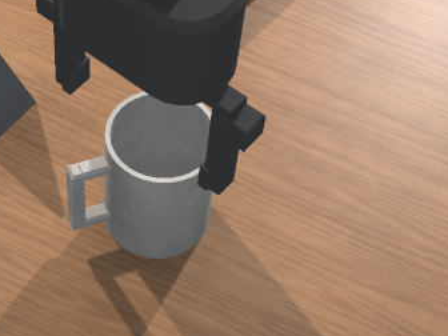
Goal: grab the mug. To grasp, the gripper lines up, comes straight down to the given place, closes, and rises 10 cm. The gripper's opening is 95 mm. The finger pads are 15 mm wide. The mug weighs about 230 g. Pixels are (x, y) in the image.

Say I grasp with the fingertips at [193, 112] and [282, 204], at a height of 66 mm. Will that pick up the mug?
No
